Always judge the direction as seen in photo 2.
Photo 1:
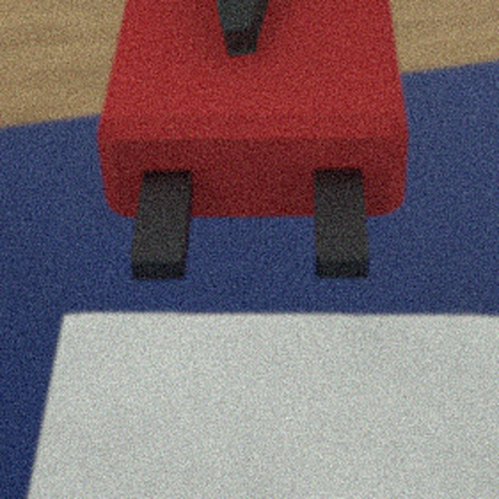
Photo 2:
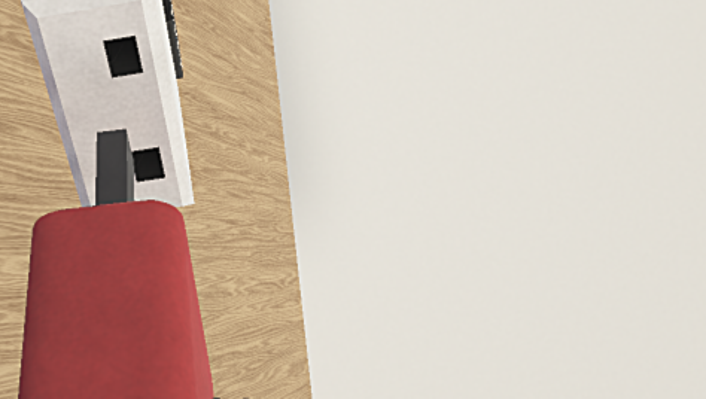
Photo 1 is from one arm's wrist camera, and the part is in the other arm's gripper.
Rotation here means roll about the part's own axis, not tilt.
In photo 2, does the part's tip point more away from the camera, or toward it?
Away

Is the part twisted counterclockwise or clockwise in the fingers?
Counterclockwise
